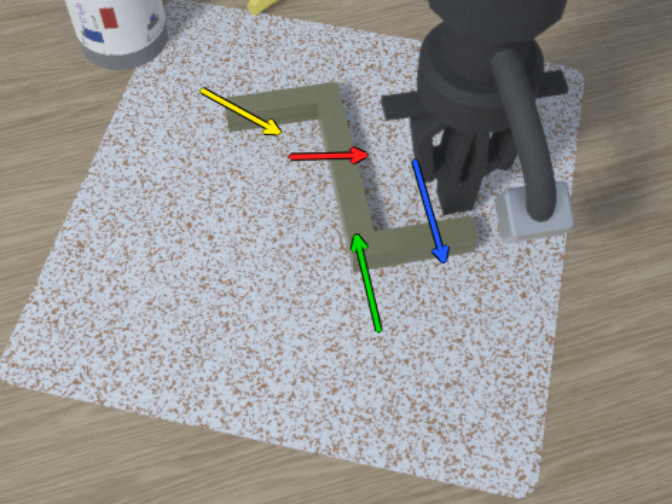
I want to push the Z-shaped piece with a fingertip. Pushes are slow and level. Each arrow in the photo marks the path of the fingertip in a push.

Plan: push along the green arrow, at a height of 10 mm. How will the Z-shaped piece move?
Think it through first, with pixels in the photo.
The push goes from [378, 329] to [356, 236].
In the photo, it goes mostly up.
The center of mass is at [344, 172].
The push's line passes through the center of mass.
Pushing up, through the center of mass, slides it with almost no turn.
Answer: It slides along with almost no turn.
